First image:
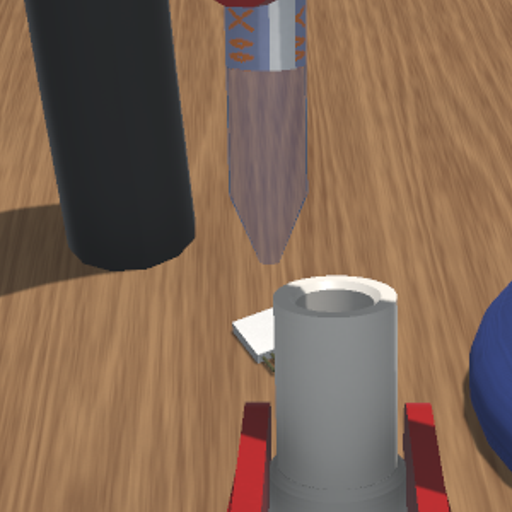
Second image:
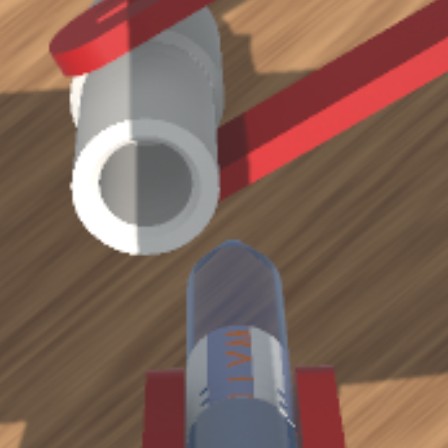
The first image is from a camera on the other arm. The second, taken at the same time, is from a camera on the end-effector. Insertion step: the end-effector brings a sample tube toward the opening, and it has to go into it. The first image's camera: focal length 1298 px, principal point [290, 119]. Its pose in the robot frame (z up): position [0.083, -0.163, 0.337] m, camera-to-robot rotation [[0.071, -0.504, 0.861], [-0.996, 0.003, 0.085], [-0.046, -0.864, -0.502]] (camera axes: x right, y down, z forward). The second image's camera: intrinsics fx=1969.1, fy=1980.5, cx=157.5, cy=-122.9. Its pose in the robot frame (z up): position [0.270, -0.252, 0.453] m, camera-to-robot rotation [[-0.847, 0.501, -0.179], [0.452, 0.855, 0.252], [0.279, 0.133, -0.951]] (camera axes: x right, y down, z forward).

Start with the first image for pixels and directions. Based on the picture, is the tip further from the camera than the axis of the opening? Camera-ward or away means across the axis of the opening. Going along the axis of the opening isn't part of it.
No
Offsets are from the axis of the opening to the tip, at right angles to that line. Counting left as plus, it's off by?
10 mm
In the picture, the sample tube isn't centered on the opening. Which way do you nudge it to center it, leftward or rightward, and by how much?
Rightward, 10 mm
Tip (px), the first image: [269, 261]
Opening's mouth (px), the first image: [334, 295]
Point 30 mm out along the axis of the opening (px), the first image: [332, 108]
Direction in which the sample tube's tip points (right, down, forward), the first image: [0.01, 0.98, 0.20]
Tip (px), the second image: [232, 249]
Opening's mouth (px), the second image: [145, 187]
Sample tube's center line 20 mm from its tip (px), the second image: [236, 327]
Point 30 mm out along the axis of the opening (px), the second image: [143, 299]
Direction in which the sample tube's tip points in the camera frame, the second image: [0.01, -0.28, 0.96]
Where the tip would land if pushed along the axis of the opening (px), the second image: [230, 220]
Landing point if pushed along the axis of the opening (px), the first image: [270, 312]
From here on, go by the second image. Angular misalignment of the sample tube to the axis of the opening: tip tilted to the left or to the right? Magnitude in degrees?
1 degree right
